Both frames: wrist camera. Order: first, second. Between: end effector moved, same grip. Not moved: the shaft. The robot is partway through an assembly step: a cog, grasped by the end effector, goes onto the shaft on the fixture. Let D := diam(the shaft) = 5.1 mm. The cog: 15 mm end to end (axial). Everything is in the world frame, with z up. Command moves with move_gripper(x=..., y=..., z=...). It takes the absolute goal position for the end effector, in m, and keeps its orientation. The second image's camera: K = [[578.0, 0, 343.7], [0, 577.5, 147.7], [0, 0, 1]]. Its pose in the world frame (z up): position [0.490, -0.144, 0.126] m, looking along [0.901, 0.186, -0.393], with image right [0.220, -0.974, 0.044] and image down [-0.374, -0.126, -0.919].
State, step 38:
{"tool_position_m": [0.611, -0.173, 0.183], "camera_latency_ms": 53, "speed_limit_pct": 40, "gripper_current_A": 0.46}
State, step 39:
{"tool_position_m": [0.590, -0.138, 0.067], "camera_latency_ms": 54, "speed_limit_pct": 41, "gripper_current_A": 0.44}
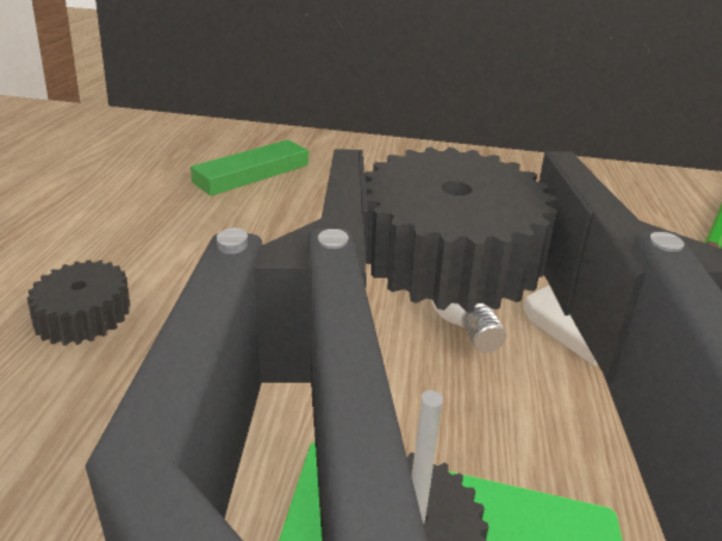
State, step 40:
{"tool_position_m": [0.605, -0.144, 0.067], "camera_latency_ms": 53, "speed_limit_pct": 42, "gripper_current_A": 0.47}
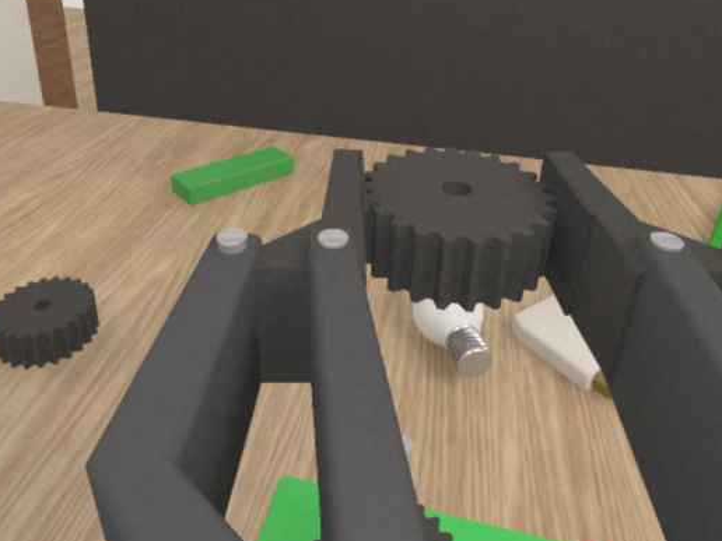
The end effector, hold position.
move_gripper(x=0.605, y=-0.144, z=0.067)
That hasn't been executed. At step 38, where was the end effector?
[0.611, -0.173, 0.183]
